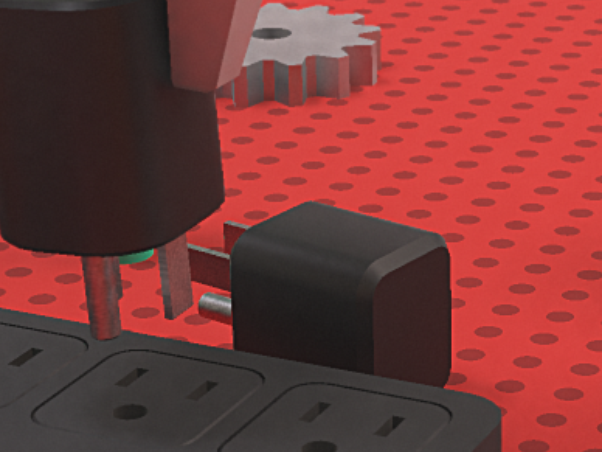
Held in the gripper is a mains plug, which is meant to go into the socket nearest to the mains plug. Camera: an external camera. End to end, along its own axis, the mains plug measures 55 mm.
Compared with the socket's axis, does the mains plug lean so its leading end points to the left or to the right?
Right
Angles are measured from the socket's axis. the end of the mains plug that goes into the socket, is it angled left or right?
right
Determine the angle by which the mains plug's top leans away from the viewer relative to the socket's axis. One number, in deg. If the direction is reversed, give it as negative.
+2
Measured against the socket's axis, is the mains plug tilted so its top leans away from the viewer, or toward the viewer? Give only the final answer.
Away
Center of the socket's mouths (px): [149, 396]
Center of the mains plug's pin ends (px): [126, 321]
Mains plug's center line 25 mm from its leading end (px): [108, 167]
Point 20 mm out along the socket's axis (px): [143, 278]
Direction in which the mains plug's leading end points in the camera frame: [0.05, 0.94, 0.33]
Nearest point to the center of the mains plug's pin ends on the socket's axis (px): [145, 321]
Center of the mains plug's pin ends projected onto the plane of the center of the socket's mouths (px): [131, 396]
